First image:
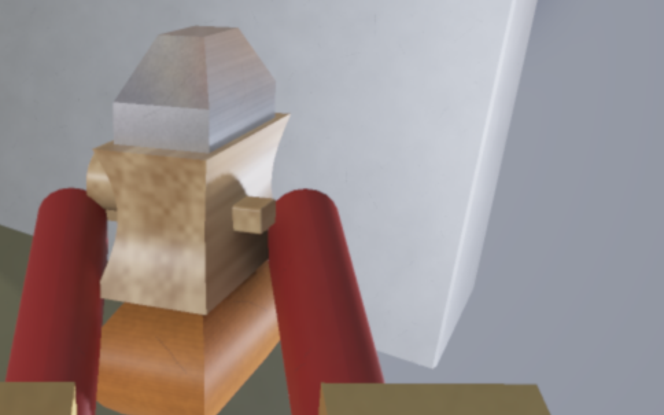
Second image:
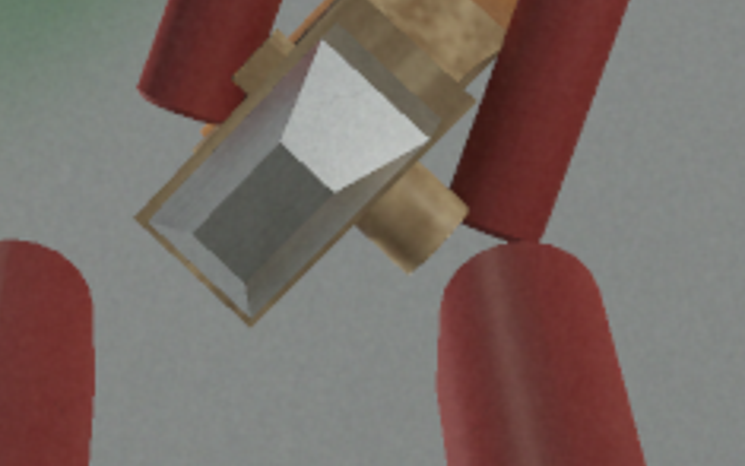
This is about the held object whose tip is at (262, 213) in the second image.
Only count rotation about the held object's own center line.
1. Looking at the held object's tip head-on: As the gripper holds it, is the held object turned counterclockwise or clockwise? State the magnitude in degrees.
Clockwise, 24 deg
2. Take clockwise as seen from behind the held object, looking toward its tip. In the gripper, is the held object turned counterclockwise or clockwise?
Counterclockwise
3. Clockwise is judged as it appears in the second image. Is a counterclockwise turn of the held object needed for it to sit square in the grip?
Yes
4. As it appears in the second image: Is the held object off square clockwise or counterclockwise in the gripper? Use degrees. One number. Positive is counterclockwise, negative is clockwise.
-24
